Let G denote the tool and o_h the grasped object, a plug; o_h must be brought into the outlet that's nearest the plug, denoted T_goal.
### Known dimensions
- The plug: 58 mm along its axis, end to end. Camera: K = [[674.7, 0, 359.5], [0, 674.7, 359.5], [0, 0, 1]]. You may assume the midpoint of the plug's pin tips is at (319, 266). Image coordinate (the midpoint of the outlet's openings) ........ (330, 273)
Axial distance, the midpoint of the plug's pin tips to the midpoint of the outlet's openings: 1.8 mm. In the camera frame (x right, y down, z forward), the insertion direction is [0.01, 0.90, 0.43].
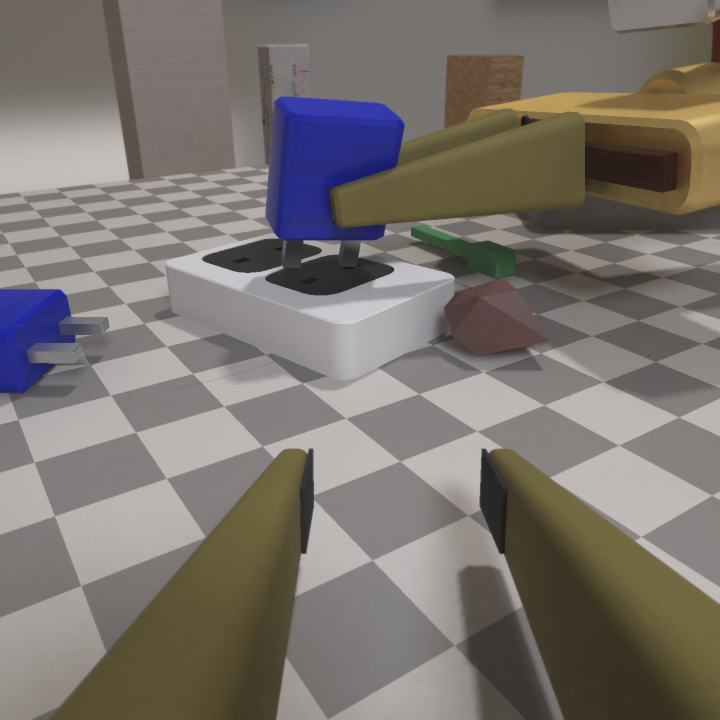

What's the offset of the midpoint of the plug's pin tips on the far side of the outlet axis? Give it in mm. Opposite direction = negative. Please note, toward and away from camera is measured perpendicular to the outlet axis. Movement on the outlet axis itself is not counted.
3

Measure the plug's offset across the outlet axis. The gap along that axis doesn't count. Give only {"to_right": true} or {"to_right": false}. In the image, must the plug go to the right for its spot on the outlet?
{"to_right": true}

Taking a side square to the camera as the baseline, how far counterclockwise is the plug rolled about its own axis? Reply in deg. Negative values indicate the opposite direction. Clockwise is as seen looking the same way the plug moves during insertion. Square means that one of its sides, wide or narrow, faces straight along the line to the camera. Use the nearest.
20

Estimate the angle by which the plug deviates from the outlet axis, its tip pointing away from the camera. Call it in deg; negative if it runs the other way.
10

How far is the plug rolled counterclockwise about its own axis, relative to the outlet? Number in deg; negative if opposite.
-28

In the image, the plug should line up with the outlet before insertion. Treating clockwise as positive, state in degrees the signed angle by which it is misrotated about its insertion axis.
+28°
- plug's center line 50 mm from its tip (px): (337, 131)
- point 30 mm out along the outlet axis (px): (328, 191)
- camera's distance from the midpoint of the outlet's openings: 25.1 cm
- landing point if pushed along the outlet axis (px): (319, 270)
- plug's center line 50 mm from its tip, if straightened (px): (313, 124)
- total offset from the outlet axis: 5 mm
